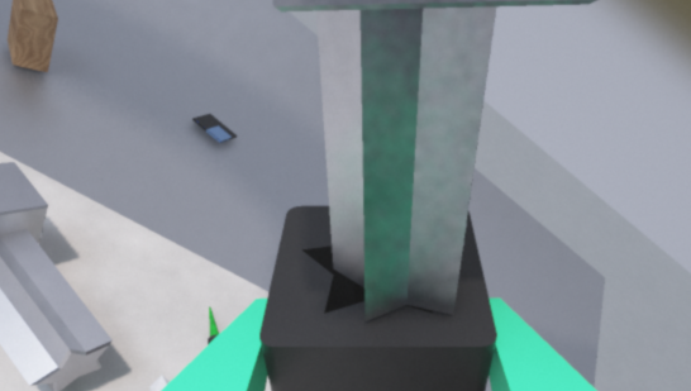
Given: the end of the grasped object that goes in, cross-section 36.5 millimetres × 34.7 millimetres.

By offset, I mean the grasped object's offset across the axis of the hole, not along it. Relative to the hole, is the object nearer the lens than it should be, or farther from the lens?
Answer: Nearer
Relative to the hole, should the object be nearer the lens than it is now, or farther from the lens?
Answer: Farther
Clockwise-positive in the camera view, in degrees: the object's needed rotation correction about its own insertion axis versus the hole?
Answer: 6°
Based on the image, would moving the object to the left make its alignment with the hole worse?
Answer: No
